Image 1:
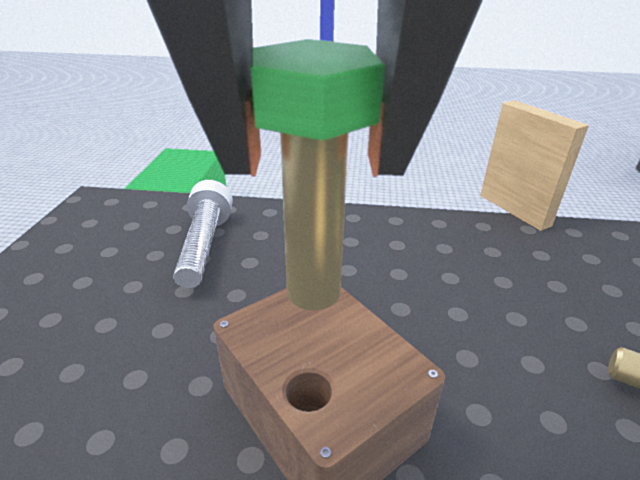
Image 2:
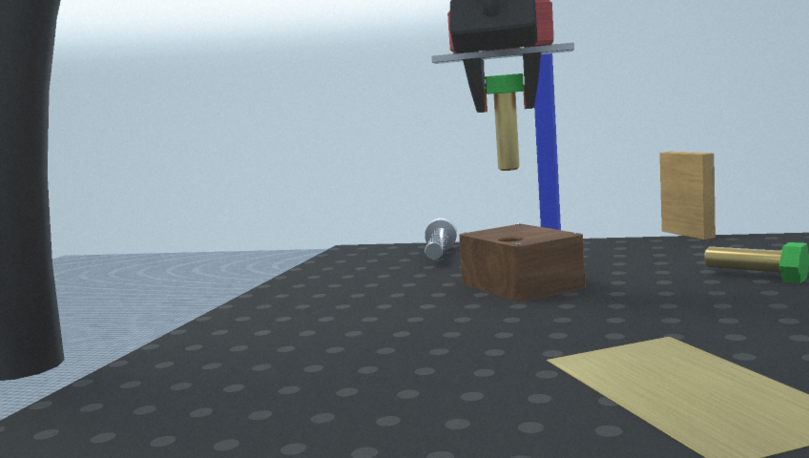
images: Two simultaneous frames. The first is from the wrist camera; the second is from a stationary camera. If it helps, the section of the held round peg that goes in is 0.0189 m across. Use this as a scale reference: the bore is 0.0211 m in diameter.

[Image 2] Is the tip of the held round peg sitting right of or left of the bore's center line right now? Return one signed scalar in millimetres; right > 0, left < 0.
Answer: 1.9

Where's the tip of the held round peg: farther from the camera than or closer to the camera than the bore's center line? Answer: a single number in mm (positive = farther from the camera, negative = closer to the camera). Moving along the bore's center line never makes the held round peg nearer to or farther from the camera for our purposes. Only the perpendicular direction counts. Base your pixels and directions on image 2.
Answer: -7.8

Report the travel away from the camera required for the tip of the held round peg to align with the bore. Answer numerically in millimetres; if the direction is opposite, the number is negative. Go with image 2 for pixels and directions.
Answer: 7.8

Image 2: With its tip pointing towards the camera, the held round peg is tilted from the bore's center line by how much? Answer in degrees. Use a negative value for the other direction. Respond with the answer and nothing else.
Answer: -2

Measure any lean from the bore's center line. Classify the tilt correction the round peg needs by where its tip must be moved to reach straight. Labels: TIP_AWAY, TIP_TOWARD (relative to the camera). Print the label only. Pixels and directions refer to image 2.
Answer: TIP_TOWARD
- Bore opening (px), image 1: (308, 389)
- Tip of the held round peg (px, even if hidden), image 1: (313, 295)
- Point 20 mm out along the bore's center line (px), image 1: (308, 359)
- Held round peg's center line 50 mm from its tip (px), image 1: (314, 169)
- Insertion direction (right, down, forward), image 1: [-0.01, 0.82, 0.57]
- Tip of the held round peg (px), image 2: (508, 169)
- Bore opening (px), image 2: (510, 239)
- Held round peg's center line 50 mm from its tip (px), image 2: (505, 111)
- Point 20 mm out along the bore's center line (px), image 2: (509, 217)
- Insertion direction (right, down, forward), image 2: [0.08, 0.98, 0.16]
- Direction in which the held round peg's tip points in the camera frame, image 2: [0.08, 0.98, 0.19]
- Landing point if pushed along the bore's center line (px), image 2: (513, 240)
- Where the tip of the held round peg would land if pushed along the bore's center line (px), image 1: (313, 404)

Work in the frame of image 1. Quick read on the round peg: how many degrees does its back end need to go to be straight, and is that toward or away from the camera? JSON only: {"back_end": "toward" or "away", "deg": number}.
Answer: {"back_end": "away", "deg": 2}

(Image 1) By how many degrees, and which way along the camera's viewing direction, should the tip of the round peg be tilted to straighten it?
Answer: 2° toward the camera
